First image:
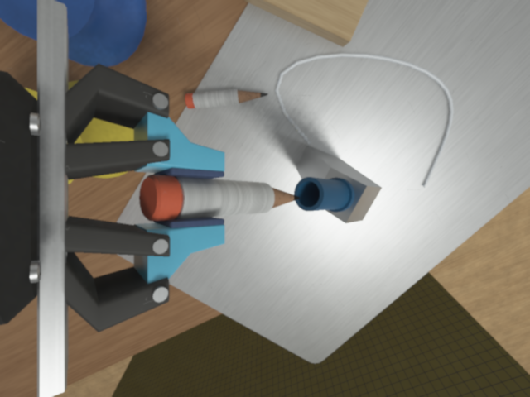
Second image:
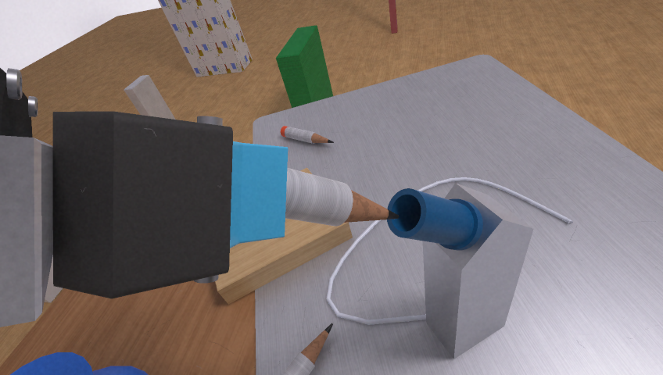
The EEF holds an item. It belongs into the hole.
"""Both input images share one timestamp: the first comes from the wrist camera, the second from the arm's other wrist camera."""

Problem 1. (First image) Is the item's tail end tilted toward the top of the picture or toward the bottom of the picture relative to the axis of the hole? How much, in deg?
0 degrees
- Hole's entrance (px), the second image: (405, 212)
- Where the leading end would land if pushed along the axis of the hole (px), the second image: (408, 219)
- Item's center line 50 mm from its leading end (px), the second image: (298, 195)
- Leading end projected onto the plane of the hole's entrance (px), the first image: (304, 197)
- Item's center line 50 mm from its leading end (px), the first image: (238, 197)
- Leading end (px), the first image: (298, 197)
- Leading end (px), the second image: (397, 216)
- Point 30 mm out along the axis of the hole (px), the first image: (278, 193)
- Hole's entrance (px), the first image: (308, 194)
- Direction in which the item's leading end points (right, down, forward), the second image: [0.77, 0.19, 0.61]
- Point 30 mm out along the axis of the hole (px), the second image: (355, 201)
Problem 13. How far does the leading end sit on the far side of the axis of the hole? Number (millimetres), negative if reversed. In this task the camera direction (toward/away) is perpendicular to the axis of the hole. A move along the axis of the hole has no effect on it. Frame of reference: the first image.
+2
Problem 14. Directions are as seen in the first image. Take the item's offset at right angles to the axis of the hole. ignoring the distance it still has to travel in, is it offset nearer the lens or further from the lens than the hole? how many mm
further from the lens, 2 mm
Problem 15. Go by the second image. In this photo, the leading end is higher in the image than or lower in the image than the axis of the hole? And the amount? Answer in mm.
Lower, 2 mm
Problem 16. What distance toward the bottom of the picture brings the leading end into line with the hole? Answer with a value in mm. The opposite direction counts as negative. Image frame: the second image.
-2
